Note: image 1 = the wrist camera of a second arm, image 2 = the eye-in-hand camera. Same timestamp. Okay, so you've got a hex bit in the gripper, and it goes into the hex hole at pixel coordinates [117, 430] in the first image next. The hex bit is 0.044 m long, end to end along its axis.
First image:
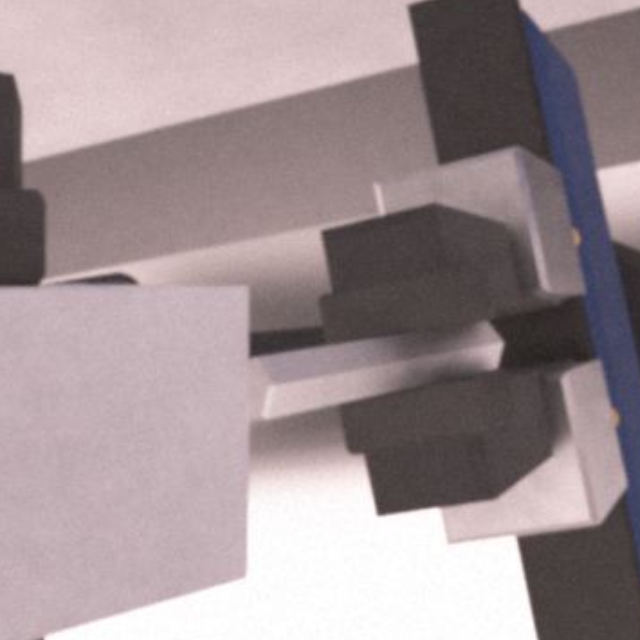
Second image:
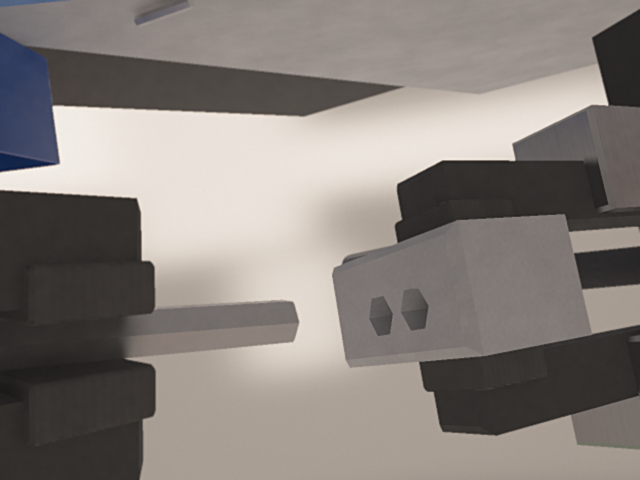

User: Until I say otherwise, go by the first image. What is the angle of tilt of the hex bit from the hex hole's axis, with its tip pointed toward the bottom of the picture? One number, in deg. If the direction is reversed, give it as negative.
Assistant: 3
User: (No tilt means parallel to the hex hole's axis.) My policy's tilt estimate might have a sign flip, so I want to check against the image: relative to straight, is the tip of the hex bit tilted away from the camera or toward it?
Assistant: The tip is tilted toward the camera.
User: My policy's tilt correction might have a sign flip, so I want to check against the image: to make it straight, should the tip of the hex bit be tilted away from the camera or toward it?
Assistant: The tip should be tilted away from the camera.
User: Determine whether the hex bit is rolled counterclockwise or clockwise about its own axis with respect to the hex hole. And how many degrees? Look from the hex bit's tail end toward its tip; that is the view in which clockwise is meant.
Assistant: clockwise, 12°
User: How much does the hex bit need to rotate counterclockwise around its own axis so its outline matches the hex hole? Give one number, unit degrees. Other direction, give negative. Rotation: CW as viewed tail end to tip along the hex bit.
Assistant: 12
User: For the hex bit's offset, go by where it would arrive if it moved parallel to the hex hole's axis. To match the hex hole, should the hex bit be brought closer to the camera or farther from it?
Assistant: Closer
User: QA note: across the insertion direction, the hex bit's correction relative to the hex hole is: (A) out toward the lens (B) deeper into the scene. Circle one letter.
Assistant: A
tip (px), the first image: (246, 391)
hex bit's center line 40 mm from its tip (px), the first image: (464, 350)
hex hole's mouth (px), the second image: (380, 316)
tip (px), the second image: (290, 320)
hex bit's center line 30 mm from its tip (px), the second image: (86, 335)
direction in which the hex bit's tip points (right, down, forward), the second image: [0.87, 0.00, 0.50]
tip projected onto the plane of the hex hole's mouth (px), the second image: (401, 305)
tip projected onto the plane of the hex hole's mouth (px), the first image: (66, 411)
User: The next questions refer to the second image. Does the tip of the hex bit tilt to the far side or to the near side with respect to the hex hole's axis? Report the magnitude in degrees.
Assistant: far side, 2°
